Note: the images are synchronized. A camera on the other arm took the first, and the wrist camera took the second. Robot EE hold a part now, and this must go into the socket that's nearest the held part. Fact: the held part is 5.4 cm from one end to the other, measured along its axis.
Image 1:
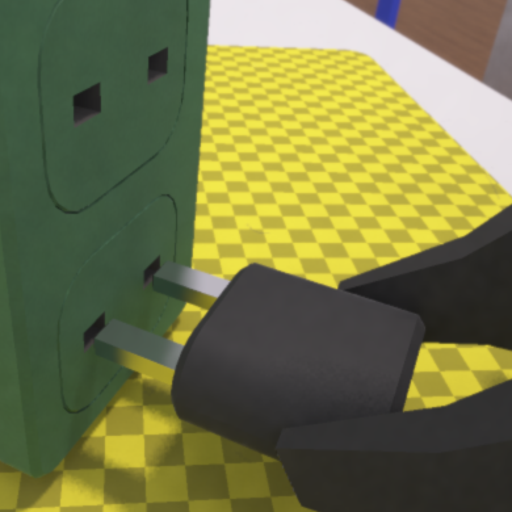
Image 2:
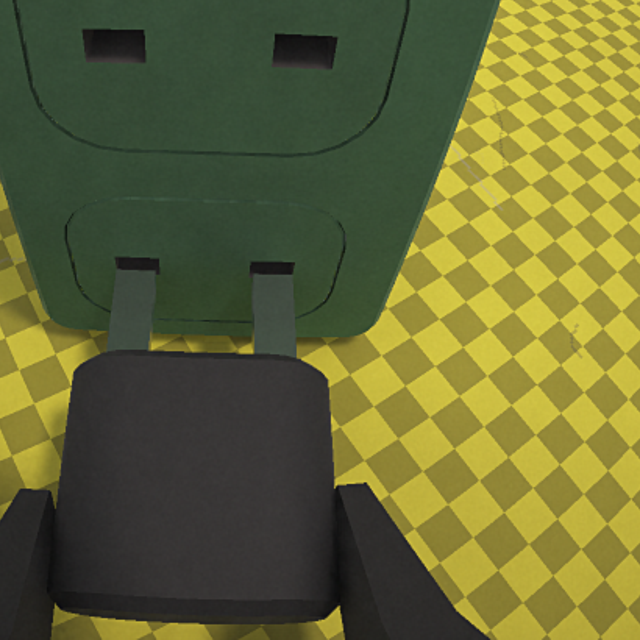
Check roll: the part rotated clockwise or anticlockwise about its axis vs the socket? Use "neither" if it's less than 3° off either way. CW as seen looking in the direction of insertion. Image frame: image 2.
neither
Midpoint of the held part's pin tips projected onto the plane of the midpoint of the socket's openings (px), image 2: (204, 269)
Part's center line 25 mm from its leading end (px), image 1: (248, 345)
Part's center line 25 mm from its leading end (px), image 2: (199, 421)
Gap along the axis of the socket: 2 mm
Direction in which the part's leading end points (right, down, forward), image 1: [-0.90, -0.28, 0.33]
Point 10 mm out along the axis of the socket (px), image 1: (169, 315)
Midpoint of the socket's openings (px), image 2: (204, 268)
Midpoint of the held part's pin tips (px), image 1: (132, 303)
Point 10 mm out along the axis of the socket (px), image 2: (202, 321)
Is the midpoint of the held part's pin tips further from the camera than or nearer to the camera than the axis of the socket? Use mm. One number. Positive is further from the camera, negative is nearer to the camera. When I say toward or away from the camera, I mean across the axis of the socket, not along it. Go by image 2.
0
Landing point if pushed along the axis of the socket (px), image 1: (125, 300)
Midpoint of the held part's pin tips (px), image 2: (204, 277)
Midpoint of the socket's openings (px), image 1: (125, 299)
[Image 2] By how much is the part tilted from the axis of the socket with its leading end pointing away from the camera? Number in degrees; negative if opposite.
0
